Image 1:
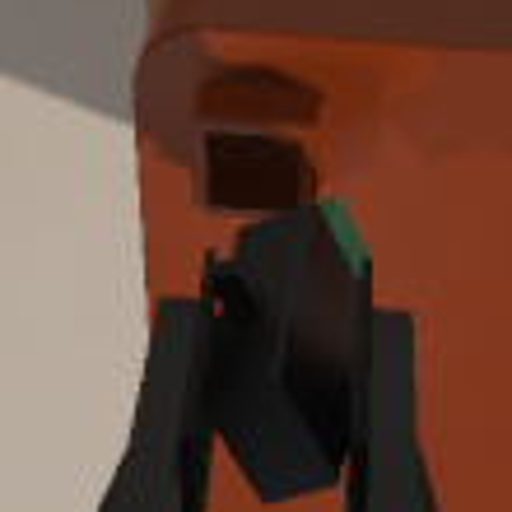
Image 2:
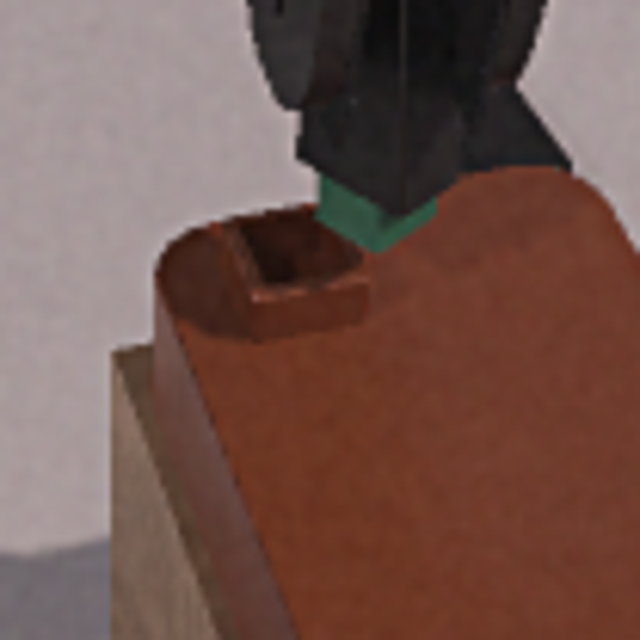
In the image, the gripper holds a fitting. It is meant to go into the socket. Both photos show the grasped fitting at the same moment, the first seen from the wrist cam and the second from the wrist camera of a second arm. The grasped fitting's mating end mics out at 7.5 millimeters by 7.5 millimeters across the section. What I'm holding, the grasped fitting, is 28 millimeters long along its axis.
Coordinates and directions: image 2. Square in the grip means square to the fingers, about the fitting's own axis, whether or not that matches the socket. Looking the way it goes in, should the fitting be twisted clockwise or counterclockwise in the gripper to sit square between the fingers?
It should be twisted clockwise in the gripper.

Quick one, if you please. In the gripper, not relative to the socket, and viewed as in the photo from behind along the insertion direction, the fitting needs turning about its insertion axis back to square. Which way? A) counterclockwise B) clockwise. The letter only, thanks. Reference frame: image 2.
B

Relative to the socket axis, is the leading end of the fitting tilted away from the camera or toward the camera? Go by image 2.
toward

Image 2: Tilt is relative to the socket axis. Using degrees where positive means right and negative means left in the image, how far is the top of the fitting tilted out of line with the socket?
-4°

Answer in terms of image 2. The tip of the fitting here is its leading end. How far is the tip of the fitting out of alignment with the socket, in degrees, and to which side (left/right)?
4 degrees, right

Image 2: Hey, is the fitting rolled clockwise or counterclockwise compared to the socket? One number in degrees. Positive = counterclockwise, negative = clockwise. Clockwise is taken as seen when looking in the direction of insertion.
27

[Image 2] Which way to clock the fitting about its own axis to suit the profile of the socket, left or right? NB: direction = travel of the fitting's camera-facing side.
left

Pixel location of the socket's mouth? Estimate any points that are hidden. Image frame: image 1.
(253, 173)

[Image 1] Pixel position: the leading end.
(317, 238)

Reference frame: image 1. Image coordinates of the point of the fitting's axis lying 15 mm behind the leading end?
(293, 341)

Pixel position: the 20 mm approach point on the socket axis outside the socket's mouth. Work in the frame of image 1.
(221, 325)

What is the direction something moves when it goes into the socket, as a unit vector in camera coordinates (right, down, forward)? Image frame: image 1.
[0.07, -0.65, 0.76]

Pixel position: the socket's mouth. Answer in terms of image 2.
(295, 246)

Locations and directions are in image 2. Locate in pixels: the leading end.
(375, 220)

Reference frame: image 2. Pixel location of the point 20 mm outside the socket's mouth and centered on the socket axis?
(309, 77)

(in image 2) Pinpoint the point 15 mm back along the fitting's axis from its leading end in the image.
(378, 82)

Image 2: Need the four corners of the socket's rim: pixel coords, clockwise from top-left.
(237, 223), (325, 207), (354, 269), (264, 286)

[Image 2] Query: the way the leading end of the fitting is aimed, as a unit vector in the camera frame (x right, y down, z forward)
[0.07, 0.72, 0.69]

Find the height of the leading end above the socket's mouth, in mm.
5 mm

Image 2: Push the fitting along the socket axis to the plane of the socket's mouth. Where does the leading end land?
(371, 257)

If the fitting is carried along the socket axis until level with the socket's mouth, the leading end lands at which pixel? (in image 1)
(322, 205)

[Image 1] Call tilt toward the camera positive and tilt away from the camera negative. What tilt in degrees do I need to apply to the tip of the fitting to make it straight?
+6°

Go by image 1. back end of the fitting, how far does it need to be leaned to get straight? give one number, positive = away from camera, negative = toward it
+6°
